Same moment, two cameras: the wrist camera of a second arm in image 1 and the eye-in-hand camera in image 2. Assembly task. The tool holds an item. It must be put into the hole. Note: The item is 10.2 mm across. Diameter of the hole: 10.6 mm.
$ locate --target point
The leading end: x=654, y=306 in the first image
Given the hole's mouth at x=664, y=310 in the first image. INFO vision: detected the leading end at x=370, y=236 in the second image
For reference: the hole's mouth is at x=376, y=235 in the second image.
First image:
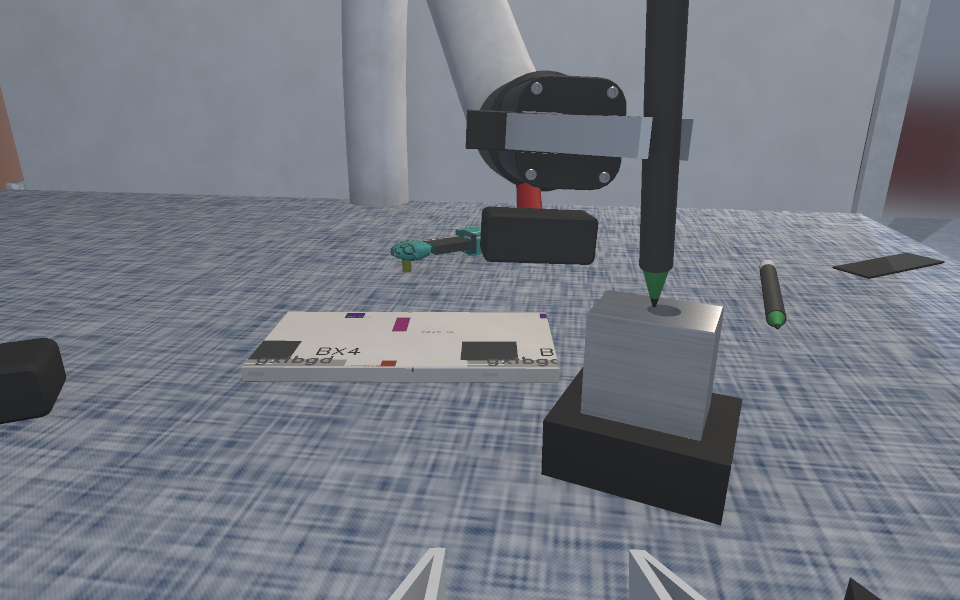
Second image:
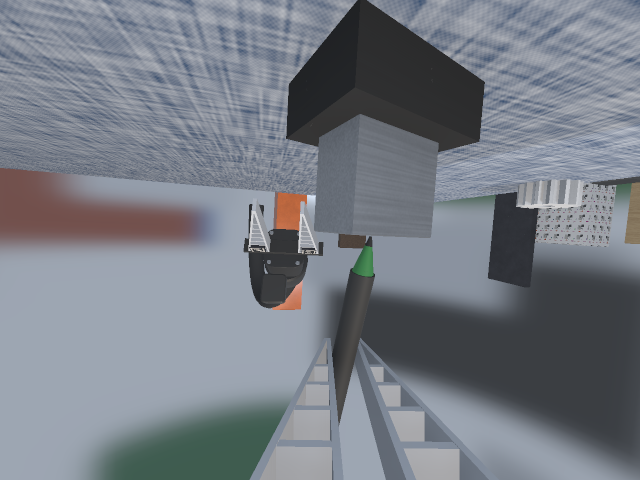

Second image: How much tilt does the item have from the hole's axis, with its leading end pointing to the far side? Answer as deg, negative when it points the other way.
-8
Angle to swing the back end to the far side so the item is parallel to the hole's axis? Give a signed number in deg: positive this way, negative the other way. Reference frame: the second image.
-8
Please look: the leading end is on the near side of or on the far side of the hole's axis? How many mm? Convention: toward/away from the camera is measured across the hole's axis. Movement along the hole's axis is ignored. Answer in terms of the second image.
2.6 mm to the near side
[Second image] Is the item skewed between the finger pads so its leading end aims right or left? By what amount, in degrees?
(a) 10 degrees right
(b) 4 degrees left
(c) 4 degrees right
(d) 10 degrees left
a
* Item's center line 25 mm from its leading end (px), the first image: x=657, y=235
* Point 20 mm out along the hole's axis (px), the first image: x=670, y=250
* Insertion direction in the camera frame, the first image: [0.00, 0.94, 0.34]
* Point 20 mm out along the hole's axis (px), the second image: x=372, y=284
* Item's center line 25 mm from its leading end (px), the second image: x=357, y=294
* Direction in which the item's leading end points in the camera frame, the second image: [0.17, -0.96, -0.22]
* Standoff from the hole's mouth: 0.7 mm
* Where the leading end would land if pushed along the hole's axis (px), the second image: x=370, y=234
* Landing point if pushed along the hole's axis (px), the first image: x=654, y=308
